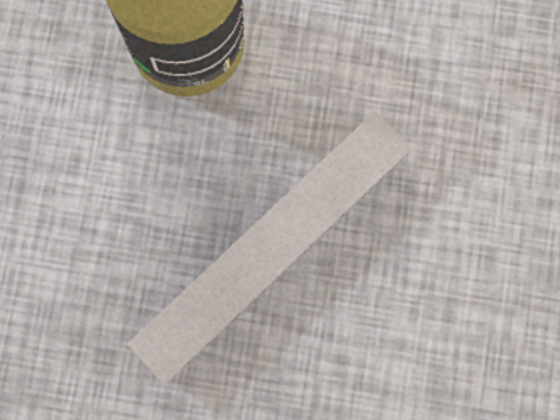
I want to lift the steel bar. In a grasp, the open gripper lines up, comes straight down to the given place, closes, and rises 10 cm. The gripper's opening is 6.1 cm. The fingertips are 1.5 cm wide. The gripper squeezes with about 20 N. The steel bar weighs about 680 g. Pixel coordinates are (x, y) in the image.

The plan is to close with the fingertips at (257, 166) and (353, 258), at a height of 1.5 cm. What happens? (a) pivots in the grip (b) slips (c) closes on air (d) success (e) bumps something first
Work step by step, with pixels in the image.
Way in: clear.
The fingers overlap it by 0.9 cm from their tips.
Width at the pads: 2.4 cm
Once gripped, the pads press on it head-on.
Weight: about 680 g
Center of mass: (272, 246), 2.2 cm horizontally from the middle of where it's gripped
The pads can hold that.
Answer: d
